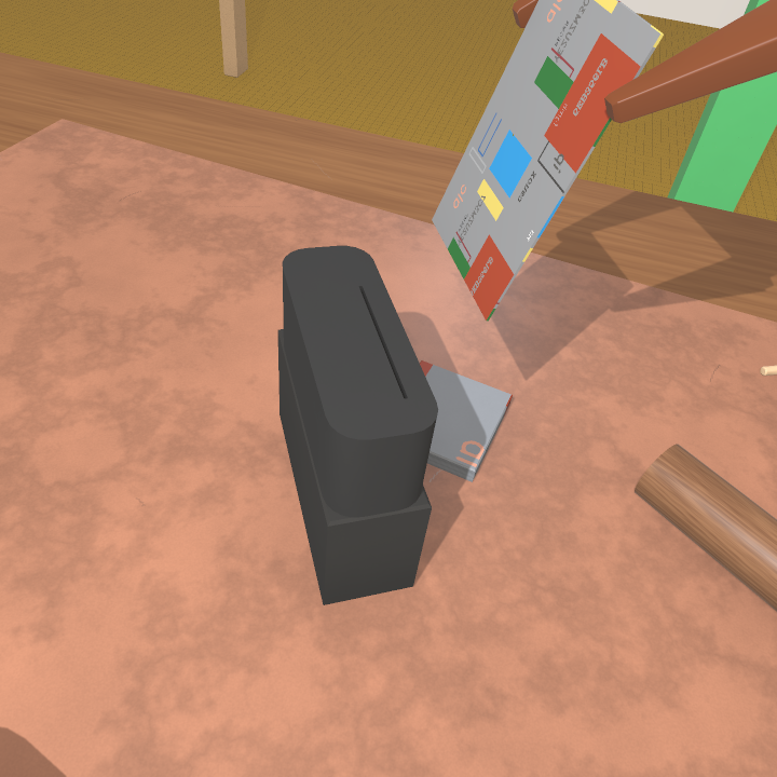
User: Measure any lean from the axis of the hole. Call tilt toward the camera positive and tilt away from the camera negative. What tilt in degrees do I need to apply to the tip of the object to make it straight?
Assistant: -5°
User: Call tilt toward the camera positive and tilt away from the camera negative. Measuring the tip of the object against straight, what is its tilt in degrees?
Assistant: +5°
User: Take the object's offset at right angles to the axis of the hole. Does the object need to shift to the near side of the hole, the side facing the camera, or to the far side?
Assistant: near
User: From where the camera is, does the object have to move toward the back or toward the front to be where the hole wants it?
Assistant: front
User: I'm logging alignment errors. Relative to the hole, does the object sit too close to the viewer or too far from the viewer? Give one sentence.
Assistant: It sits too far from the viewer.
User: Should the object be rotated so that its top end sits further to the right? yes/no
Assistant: no
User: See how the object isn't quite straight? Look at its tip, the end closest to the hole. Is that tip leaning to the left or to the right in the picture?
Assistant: Left
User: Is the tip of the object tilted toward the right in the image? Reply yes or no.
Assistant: no
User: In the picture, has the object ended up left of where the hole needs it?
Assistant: No
